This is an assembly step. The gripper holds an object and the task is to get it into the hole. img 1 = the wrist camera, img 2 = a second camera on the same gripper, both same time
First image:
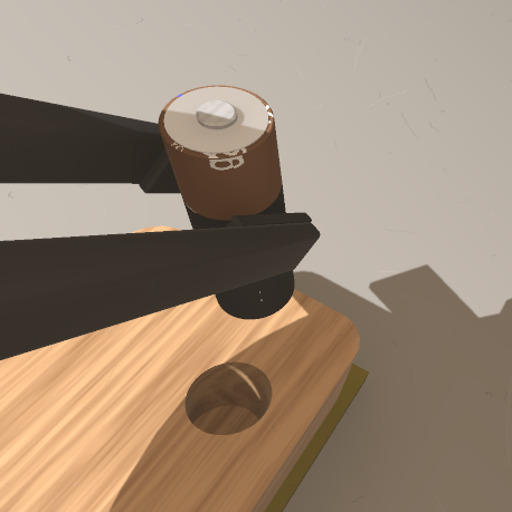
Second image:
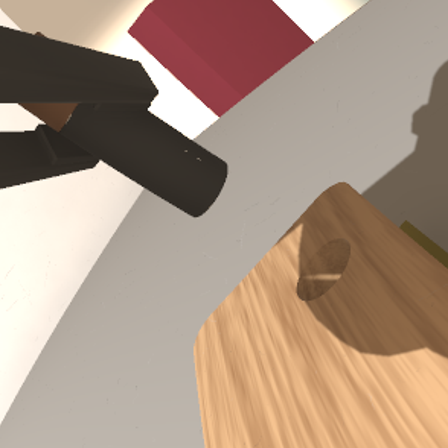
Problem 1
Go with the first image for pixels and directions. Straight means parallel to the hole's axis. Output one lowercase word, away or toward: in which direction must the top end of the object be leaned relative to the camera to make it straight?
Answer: away
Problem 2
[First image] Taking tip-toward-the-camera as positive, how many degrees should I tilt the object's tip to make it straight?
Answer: 4 degrees
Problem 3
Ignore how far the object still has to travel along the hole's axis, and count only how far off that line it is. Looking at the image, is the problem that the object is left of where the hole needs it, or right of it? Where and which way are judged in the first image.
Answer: It's right of it.
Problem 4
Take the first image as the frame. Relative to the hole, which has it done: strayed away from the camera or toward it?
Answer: away
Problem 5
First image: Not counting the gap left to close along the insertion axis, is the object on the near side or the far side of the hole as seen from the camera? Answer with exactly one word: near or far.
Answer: far
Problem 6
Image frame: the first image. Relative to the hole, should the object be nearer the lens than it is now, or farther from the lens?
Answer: Nearer
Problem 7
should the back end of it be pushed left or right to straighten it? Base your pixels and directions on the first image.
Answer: right
